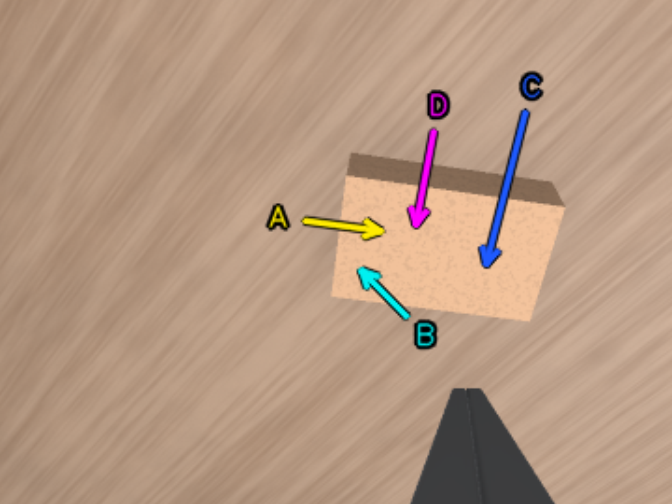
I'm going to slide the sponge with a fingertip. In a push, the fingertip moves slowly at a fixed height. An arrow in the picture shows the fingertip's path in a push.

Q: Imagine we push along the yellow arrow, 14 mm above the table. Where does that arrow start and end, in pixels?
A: From (305, 220) to (380, 231)

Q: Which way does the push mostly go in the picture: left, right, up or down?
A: right

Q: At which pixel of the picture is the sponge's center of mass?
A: (442, 238)

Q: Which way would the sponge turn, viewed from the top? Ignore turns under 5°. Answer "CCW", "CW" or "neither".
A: neither
